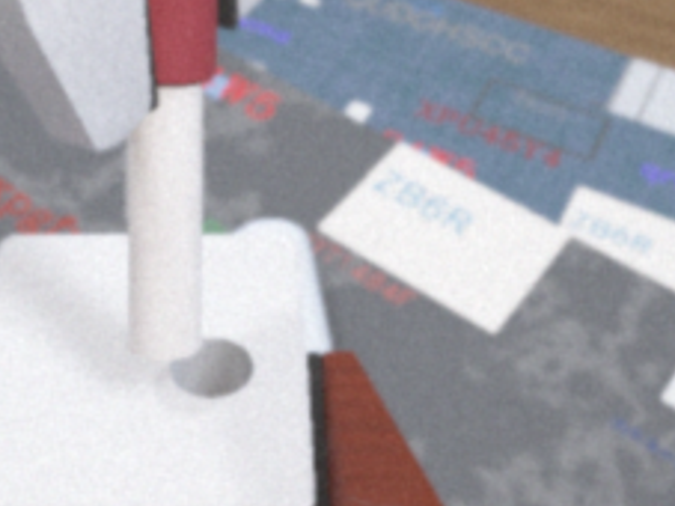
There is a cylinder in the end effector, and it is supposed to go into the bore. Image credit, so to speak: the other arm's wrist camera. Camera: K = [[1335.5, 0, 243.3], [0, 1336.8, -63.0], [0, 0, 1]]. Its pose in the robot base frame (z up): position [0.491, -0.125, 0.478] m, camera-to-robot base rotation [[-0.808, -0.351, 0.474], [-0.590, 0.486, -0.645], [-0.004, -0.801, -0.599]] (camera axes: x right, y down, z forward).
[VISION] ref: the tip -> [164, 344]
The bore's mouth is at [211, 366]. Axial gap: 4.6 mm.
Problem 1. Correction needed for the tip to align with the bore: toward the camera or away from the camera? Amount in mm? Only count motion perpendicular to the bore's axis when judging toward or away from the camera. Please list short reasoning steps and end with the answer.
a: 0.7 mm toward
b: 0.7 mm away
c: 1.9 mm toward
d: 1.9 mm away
Tip at [164, 344], bore at [211, 366]
Gap along the axis ≈ 4.6 mm
Pushed straight in, it lands at [165, 384]
Its miss has a component of 15.6 px toward the camera
Scale that way ≈ 8.18 px/mm
Offset = 15.6 / 8.18 = 1.9 mm
Answer: d
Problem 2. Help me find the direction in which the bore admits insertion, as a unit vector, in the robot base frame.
[-0.11, 0.16, -0.98]
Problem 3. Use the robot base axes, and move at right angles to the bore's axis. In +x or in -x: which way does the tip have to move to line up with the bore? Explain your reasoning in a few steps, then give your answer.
Move right ≈ 4.1 mm, along [-0.77, -0.63, -0.01]
Move away from the camera ≈ 1.9 mm, along [0.62, -0.76, -0.19]
x: 4.1 × -0.77 + 1.9 × 0.62 = -2.0 mm
Answer: -x
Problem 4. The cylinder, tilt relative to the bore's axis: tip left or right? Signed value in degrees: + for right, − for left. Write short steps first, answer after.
Tip at [164, 344]
20 mm back along its center line: [164, 118]
If it were straight, that would be at [158, 153]
The difference has a component of 6.1 px right
At about 12.08 px/mm, that's 6.1 / 12.08 = 0.5 mm
Its back end leans asin(0.5 / 20) = 1° that way, so its tip points left
Answer: -1
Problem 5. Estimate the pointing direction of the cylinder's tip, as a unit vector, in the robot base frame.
[-0.29, 0.42, -0.86]
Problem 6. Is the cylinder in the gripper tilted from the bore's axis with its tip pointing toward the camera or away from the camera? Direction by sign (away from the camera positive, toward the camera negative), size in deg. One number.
-20
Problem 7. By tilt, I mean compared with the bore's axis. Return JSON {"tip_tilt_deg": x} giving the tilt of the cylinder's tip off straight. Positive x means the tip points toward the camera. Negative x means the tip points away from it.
{"tip_tilt_deg": 20}
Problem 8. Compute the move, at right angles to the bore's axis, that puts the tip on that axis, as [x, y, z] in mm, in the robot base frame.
[-2.0, -4.1, -0.4]
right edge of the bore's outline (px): [253, 365]
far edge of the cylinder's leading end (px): [164, 329]
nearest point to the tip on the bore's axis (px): [211, 327]
